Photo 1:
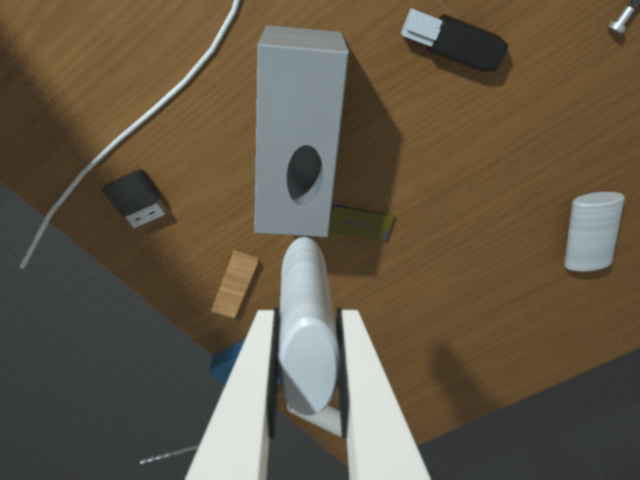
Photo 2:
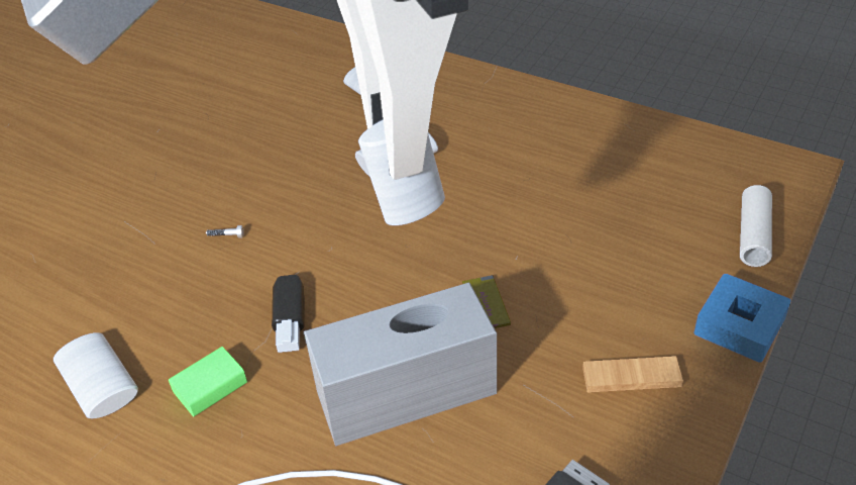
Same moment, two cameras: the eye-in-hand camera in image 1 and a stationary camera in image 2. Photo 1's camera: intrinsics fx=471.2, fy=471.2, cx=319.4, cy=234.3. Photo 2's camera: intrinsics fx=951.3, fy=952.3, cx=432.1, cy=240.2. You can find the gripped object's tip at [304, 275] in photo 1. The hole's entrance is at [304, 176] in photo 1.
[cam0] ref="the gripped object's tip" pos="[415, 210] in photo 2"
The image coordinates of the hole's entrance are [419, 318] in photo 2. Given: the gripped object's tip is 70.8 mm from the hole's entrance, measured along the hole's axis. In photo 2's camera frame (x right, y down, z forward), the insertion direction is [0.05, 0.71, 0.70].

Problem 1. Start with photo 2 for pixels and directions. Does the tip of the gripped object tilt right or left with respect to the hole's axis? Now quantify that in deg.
Right, 9 deg
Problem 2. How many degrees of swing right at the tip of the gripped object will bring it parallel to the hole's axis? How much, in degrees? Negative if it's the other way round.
-9
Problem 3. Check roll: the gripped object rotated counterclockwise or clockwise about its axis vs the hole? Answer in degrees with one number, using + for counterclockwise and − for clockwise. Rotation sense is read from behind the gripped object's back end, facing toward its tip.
4
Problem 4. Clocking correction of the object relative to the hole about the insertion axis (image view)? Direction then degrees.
CW 4 deg
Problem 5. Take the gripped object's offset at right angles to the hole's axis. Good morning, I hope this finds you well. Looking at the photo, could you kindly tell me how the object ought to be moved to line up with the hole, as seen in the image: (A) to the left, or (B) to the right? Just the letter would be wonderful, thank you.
A
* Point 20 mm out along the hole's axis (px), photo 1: [304, 197]
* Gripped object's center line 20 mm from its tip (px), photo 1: [305, 308]
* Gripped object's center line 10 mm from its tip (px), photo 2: [410, 193]
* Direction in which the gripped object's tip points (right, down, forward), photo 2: [0.20, 0.67, 0.71]
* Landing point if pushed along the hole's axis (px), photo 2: [424, 316]
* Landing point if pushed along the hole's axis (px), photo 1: [304, 182]
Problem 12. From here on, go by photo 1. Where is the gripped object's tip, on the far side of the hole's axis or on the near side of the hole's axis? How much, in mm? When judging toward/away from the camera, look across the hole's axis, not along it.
Far side, 2.6 mm
